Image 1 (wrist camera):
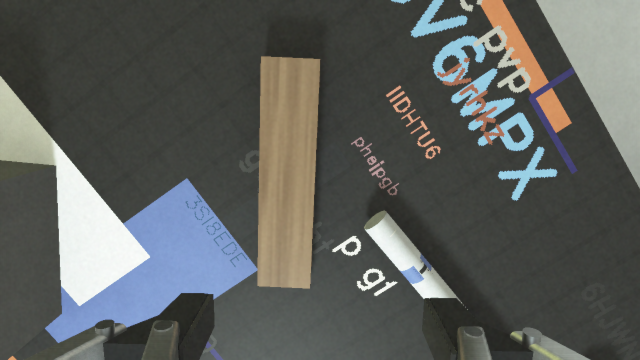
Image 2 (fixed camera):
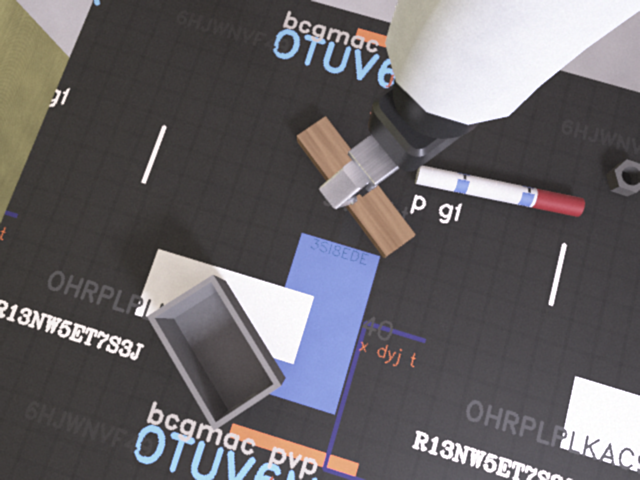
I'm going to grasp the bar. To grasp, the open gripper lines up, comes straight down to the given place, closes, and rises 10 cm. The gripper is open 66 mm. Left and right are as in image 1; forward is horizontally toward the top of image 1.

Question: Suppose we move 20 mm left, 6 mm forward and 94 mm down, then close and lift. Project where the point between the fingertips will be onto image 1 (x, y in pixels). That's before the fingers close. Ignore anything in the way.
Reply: (283, 211)

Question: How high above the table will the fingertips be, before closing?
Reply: 21 mm

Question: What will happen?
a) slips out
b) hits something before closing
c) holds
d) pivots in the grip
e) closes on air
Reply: e

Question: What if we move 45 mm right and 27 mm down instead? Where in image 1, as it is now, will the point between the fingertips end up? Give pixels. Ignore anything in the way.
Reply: (439, 275)

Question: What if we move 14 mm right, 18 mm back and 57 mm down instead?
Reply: (349, 283)
